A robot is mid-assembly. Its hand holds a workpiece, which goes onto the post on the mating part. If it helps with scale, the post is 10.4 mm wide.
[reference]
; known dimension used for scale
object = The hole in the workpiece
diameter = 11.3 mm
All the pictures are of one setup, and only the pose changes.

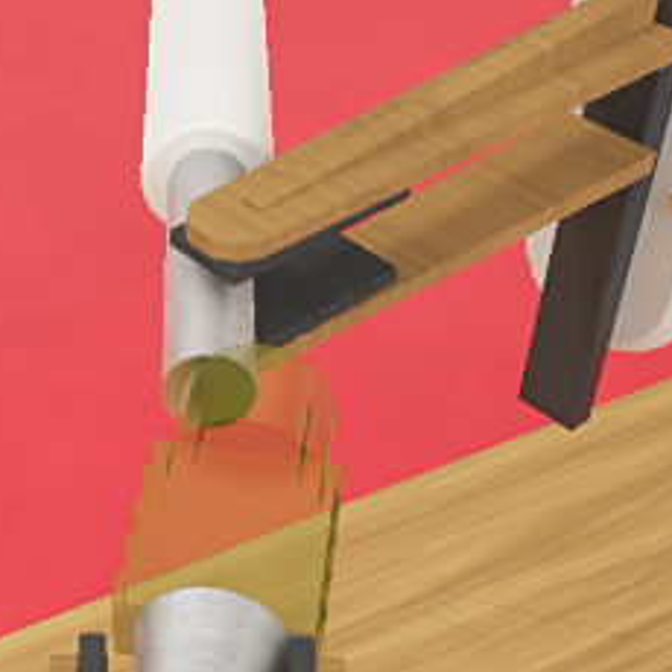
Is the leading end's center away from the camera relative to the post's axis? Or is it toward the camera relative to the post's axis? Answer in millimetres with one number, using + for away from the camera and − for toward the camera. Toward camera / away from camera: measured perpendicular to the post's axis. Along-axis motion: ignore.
+0.4
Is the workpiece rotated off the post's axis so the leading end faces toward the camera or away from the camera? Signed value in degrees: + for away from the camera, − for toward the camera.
-0.1
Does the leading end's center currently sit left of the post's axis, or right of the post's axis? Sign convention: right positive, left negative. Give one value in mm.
+5.5

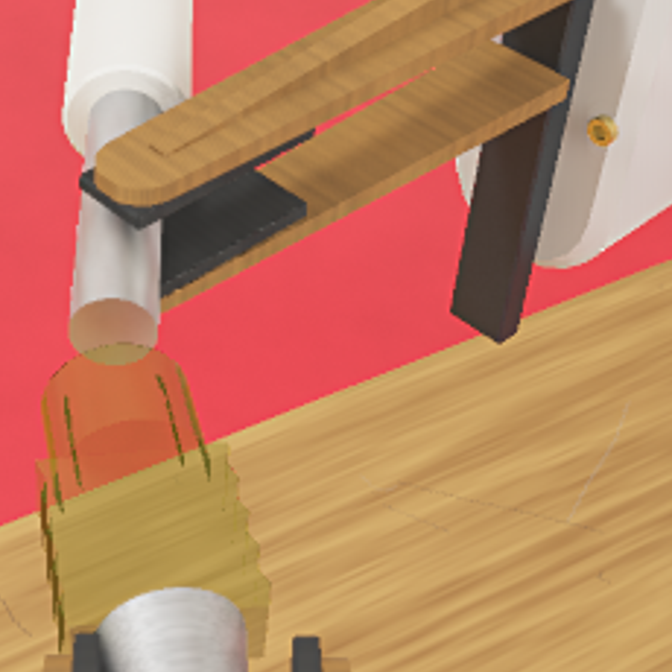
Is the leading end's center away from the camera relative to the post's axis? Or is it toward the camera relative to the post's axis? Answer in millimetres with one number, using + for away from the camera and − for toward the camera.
-2.1
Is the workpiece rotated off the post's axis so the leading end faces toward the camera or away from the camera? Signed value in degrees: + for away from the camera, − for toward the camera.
+4.6
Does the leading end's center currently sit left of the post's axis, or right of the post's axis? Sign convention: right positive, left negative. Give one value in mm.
+0.7

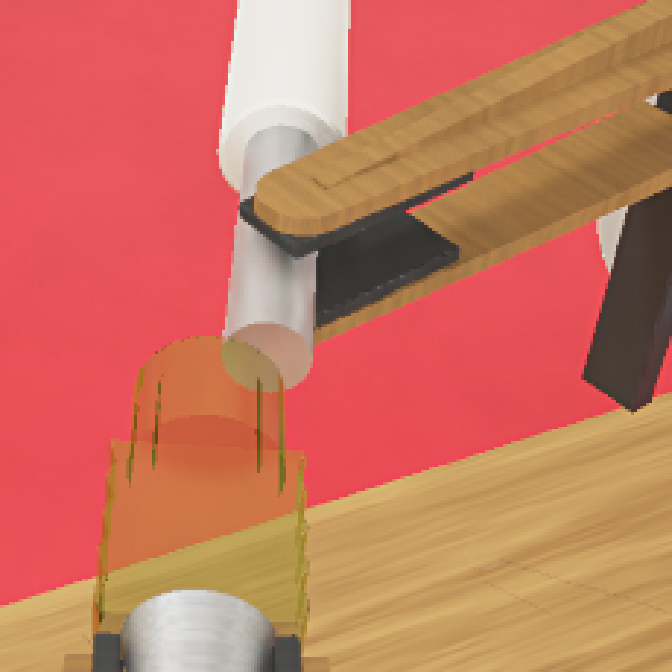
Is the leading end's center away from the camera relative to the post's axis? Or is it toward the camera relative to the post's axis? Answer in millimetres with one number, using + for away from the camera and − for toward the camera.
-4.3
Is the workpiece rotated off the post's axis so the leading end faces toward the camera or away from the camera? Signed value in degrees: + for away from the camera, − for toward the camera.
-0.5
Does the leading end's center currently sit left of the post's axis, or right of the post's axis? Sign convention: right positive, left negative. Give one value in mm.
-5.9

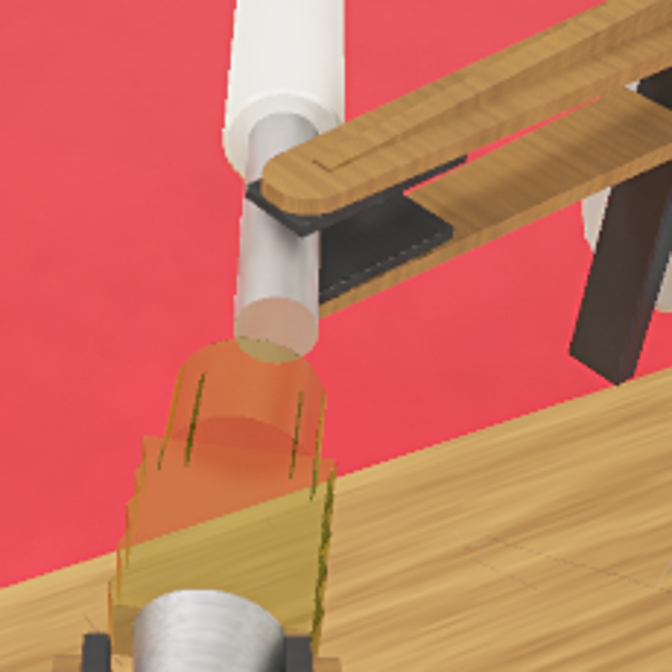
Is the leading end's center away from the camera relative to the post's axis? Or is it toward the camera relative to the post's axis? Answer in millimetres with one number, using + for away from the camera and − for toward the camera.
-9.1
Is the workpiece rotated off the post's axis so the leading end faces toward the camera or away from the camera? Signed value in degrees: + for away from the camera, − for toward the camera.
-0.3
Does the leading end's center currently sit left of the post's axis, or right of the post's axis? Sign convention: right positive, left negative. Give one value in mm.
-2.6

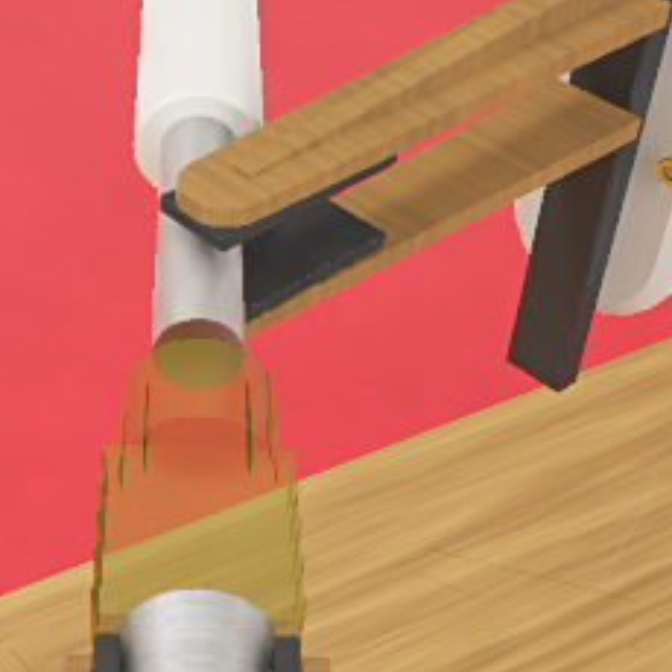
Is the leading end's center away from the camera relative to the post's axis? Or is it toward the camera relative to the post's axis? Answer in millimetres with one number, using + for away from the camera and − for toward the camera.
0.0
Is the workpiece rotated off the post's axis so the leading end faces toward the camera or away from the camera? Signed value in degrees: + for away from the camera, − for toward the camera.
0.0
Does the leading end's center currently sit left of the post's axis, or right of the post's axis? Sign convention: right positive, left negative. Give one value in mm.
0.0

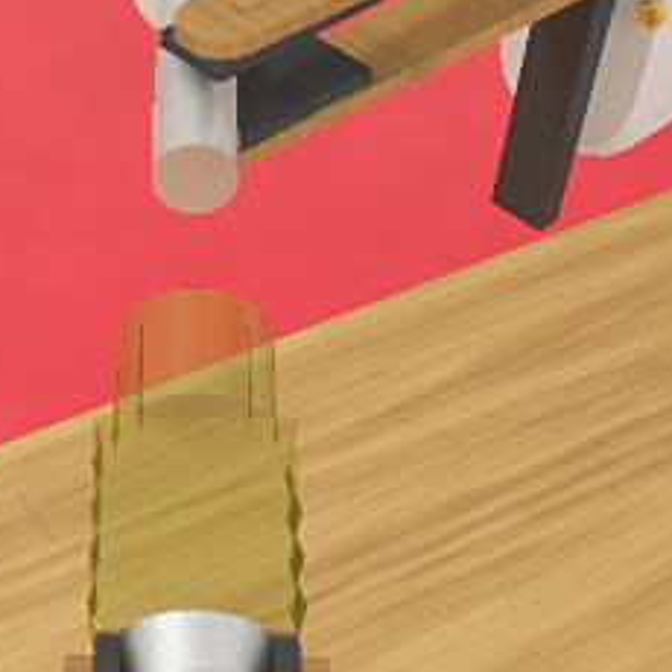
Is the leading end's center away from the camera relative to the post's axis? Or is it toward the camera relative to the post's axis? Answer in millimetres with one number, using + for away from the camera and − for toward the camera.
-3.9
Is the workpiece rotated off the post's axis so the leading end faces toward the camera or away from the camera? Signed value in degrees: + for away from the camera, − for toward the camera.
-11.7
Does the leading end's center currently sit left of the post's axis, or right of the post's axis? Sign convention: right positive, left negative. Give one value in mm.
0.0

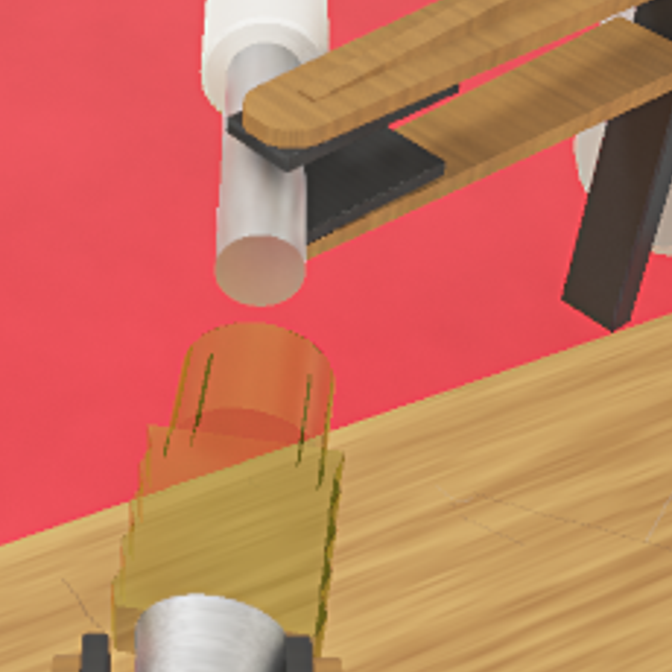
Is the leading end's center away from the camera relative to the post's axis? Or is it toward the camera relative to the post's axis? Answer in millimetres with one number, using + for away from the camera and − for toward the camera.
+0.3
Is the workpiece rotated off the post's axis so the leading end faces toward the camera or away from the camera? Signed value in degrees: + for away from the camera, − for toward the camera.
-3.7
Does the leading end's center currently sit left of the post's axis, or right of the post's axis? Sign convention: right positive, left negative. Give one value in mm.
+0.1

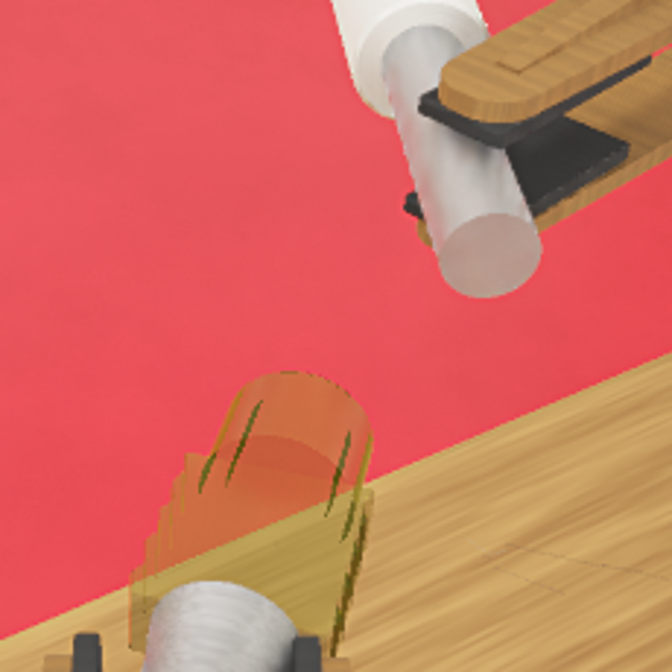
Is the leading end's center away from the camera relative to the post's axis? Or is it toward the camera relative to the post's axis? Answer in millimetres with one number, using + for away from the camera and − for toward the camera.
+15.3
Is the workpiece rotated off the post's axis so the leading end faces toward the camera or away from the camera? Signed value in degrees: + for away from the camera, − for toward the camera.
+9.7
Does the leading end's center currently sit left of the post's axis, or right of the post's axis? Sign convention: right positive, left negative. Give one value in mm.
-23.7
